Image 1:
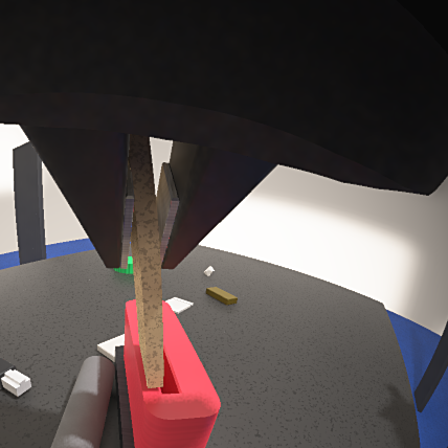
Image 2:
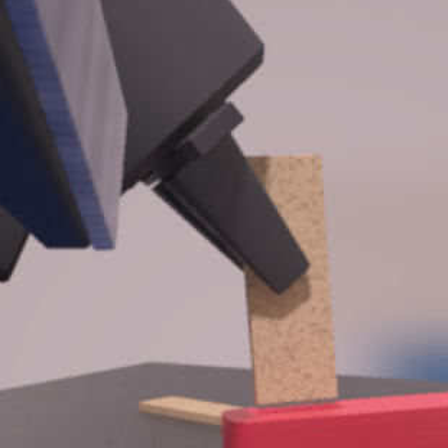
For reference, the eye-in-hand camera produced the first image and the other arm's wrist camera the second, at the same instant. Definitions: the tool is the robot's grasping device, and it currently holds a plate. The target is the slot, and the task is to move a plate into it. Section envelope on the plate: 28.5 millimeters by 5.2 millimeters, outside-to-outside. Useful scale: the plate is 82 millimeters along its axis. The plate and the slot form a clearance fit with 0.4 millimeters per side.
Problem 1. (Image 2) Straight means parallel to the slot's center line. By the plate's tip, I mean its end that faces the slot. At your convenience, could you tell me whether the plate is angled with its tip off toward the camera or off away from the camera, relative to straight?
Toward

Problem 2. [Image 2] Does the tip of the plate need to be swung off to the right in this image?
No.

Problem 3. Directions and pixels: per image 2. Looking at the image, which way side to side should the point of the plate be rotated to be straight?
Left

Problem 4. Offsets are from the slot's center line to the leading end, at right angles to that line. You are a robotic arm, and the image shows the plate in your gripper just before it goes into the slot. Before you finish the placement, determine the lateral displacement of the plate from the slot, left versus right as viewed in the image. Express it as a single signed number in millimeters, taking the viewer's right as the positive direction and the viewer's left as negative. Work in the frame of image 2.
-1 mm

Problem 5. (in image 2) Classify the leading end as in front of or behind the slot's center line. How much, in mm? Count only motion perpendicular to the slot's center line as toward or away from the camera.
Behind, 5 mm
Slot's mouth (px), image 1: (162, 366)
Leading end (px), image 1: (149, 362)
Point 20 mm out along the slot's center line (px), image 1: (168, 317)
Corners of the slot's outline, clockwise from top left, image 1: (149, 345), (163, 345), (179, 391), (162, 392)
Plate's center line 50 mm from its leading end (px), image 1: (140, 221)
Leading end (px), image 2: (296, 401)
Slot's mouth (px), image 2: (300, 409)
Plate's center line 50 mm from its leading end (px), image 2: (285, 254)
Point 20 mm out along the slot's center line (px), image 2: (298, 350)
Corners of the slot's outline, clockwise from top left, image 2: (256, 410), (337, 404), (343, 407), (260, 413)
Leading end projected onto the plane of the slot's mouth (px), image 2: (296, 406)
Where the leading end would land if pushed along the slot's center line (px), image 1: (149, 366)
